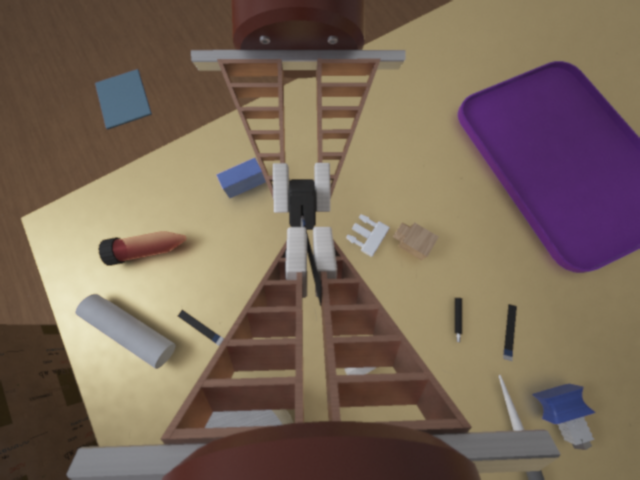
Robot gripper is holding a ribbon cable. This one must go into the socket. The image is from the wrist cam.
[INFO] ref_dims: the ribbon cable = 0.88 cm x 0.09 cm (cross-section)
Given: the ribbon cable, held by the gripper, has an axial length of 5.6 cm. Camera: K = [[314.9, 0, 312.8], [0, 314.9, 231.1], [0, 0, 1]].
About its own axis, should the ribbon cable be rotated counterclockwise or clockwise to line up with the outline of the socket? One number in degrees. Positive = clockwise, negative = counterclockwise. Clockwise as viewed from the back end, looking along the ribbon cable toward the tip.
0

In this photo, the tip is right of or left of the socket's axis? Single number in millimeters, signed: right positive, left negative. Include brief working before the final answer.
Tip at [302, 223], socket at [302, 213]
Gap along the axis ≈ 9.3 mm
Pushed straight in, it lands at [302, 216]
Its miss has a component of 0.1 px left
Scale that way ≈ 1.9 px/mm
Offset = 0.1 / 1.9 = 0.1 mm
=> -0.1

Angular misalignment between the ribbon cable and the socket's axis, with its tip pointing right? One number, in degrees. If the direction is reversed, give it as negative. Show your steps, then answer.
Tip at [302, 223]
50 mm back along its center line: [318, 285]
If it were straight, that would be at [302, 284]
The difference has a component of 15.3 px right
At about 2.76 px/mm, that's 15.3 / 2.76 = 5.5 mm
Its back end leans asin(5.5 / 50) = 6° that way, so its tip points left
=> -6

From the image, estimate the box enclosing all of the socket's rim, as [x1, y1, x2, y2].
[300, 205, 303, 221]

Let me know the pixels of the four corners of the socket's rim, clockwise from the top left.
[300, 205], [303, 205], [303, 221], [301, 221]

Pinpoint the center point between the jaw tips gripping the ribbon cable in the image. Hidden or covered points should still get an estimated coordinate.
[309, 240]

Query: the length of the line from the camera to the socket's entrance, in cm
16.6 cm

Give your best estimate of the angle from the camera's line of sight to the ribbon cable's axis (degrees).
28

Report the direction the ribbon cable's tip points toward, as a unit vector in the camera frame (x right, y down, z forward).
[-0.15, -0.47, 0.87]

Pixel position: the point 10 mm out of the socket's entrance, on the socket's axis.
[302, 221]
